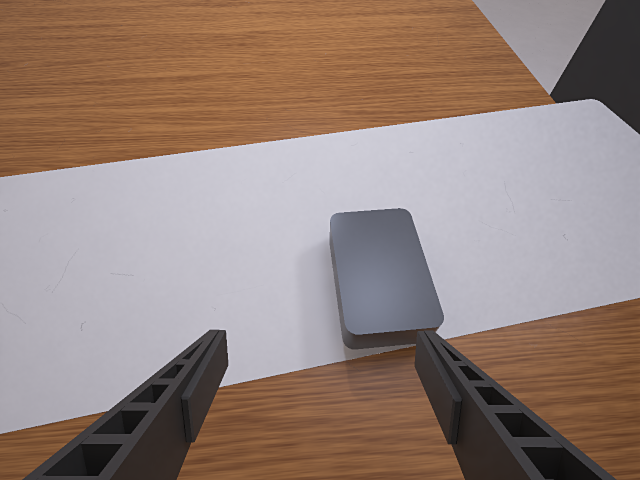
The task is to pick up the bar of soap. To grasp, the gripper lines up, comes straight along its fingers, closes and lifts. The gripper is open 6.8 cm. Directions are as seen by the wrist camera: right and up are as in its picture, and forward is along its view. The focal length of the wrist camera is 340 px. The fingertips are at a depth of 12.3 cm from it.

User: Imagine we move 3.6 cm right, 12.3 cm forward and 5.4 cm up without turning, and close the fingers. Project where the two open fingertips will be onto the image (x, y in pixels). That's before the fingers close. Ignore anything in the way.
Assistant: [323, 219] and [417, 219]

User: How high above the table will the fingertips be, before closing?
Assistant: 2.4 cm

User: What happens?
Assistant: It's held firmly, and lifts cleanly.

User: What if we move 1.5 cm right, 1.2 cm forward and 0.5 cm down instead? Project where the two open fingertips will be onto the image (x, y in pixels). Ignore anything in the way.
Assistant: [274, 349] and [445, 350]

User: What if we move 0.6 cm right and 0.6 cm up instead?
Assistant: [244, 330] and [432, 331]
